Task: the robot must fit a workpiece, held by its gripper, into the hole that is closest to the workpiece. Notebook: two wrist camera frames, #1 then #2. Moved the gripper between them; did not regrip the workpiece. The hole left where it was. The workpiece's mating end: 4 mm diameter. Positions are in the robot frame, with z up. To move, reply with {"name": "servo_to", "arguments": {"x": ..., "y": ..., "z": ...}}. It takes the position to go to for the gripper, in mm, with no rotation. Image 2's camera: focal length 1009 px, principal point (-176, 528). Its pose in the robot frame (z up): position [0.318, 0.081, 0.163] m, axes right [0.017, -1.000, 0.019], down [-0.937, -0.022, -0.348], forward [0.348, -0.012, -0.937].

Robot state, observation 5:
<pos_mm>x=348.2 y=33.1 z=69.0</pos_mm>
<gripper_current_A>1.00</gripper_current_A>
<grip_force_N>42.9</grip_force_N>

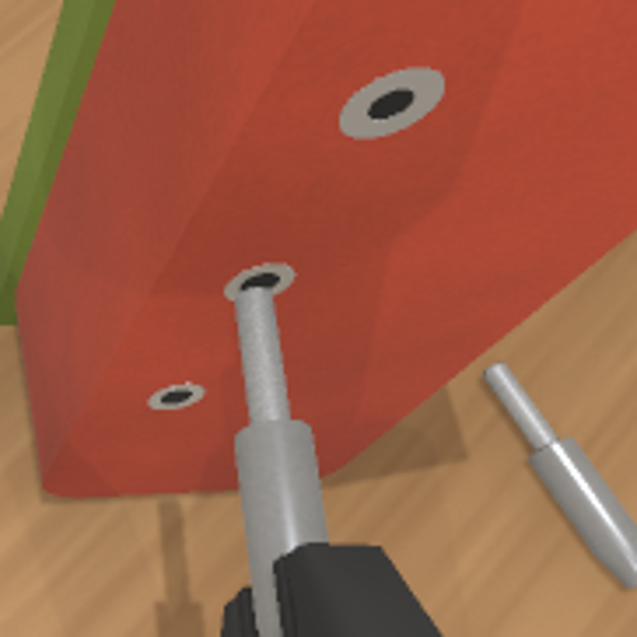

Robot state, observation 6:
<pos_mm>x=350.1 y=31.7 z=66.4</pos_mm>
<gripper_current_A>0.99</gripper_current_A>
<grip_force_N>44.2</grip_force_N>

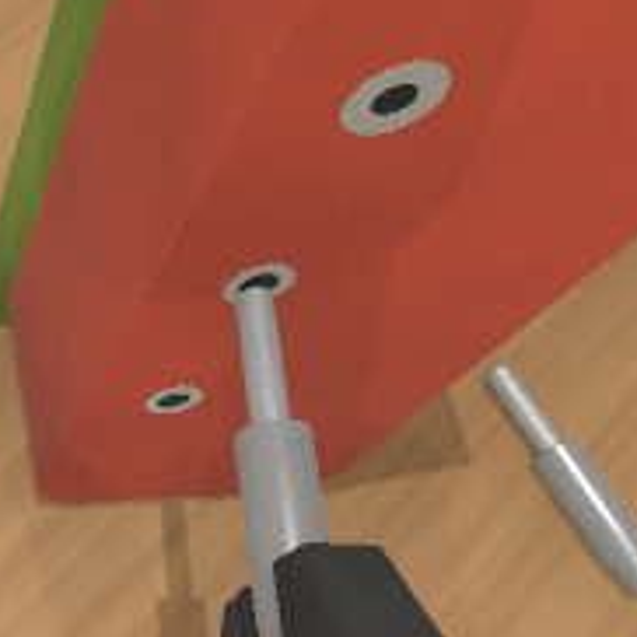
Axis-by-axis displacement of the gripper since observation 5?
x=1.9 y=-1.4 z=-2.6
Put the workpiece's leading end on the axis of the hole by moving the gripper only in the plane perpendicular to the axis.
{"name": "servo_to", "arguments": {"x": 350.2, "y": 30.7, "z": 66.3}}
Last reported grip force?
44.2 N
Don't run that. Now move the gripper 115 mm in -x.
{"name": "servo_to", "arguments": {"x": 235.1, "y": 31.7, "z": 66.4}}
